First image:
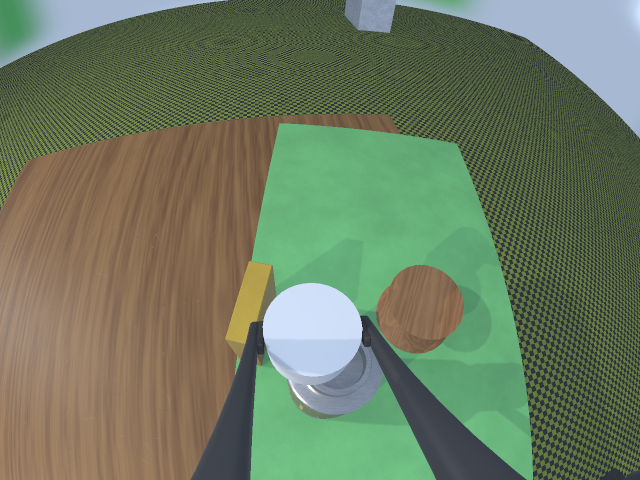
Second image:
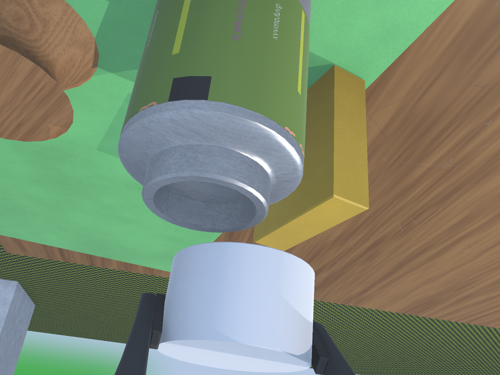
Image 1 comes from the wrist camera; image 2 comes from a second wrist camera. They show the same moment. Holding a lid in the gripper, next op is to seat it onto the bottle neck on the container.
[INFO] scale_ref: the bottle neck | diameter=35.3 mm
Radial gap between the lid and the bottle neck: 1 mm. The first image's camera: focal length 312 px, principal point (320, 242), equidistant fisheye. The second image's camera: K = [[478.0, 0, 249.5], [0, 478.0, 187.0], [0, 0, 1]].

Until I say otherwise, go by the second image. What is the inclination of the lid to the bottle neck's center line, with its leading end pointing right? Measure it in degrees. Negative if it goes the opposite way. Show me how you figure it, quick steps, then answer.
Leading end at (243, 269)
20 mm back along its center line: (235, 342)
If it were straight, that would be at (236, 342)
The difference has a component of 0.8 px left
At about 3.82 px/mm, that's 0.8 / 3.82 = 0.2 mm
Its tail end leans asin(0.2 / 20) = 1° that way, so its leading end points right
So: 1
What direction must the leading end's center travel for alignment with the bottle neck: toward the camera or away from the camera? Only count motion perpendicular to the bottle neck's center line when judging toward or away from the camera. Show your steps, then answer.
The second image: leading end at (243, 269), bottle neck at (204, 207)
The first image: leading end at (309, 343), bottle neck at (338, 361)
Let g be the gap along the axis, d the offset away from the second image's camera, and s the offset to the right in the second image
s ≈ 13.0 mm
In the second image it looks 15.8 mm out along the axis: 0.9 g + 0.44 d - 0.02 s = 15.8
In the first image it looks -15.7 mm across the axis (right is positive): -0.72 d - 0.69 s = -15.7
Solving: g = 13.3 mm, d = 9.3 mm
So: Toward
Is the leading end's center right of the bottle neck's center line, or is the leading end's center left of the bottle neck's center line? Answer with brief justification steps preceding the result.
Leading end at (243, 269), bottle neck at (204, 207)
Gap along the axis ≈ 13.3 mm
Pushed straight on, it lands at (248, 226)
Its miss has a component of 45.2 px right
Scale that way ≈ 3.49 px/mm
Offset = 45.2 / 3.49 = 13.0 mm
So: Right
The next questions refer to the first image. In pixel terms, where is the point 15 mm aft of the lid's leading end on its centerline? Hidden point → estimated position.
(311, 334)
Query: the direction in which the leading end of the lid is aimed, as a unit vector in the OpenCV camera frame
[-0.08, 0.56, 0.82]
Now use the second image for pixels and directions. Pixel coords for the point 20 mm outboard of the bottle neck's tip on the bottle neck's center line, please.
(194, 276)
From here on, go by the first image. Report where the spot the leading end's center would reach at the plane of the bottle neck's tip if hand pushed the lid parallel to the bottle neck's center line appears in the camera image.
(308, 350)
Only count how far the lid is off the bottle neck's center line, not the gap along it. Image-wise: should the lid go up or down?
Down
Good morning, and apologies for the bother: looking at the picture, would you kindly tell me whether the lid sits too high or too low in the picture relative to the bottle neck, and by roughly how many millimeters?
Too high, by 5.6 mm
